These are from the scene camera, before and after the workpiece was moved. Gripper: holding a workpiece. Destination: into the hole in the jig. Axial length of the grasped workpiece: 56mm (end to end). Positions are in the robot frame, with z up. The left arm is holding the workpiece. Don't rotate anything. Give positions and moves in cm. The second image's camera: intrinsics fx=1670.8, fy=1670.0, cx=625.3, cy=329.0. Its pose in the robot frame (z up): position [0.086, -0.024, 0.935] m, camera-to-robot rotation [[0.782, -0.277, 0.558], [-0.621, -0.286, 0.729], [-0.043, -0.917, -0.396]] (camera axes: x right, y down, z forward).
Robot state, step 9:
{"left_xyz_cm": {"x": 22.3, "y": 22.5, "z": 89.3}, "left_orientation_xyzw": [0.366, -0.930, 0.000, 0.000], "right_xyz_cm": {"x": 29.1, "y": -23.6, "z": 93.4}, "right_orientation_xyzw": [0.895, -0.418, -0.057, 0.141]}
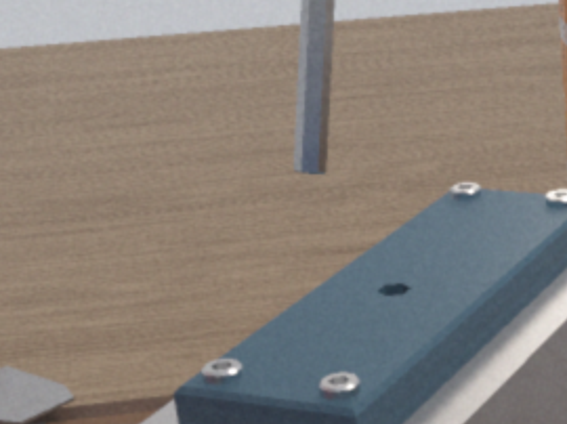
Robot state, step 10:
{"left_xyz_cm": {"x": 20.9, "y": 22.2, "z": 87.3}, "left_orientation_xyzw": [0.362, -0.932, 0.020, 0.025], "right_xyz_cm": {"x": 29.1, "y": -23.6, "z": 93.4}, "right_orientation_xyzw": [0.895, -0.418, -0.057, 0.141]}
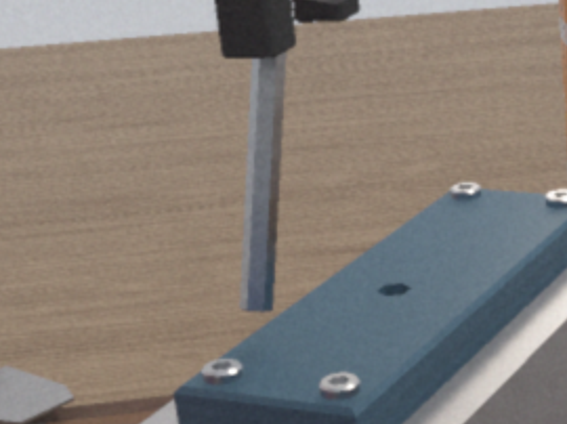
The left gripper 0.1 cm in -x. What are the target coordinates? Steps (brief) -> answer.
Now at {"x": 20.9, "y": 22.2, "z": 87.3}
Move by {"x": -0.1, "y": 0.0, "z": 0.0}
x: 20.9 - 0.1 = 20.8
y: 22.2 + 0.0 = 22.2
z: 87.3 + 0.0 = 87.3
Answer: {"x": 20.8, "y": 22.2, "z": 87.3}
